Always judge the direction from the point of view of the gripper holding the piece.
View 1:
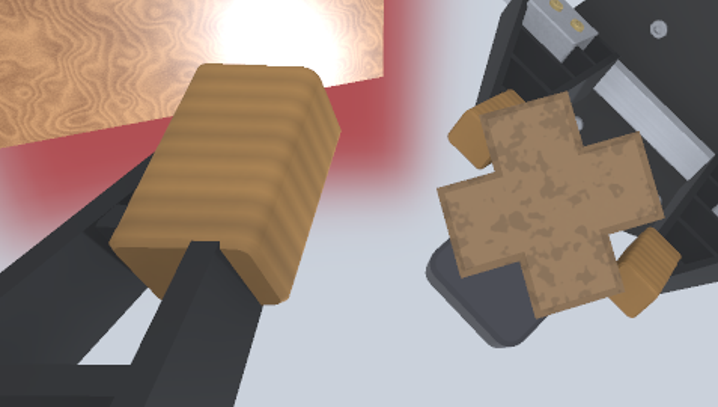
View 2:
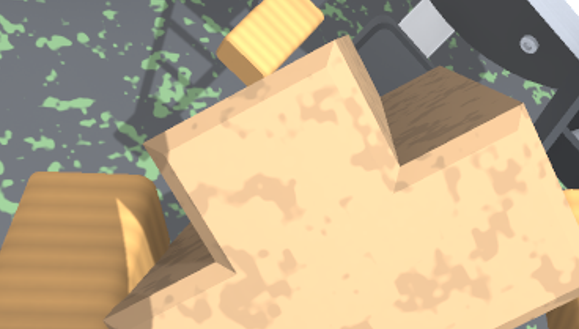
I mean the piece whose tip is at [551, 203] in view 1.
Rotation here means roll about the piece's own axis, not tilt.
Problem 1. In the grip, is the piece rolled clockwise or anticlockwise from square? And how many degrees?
anticlockwise, 30 degrees
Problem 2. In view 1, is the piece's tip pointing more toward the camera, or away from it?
toward
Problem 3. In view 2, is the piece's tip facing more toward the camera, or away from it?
away
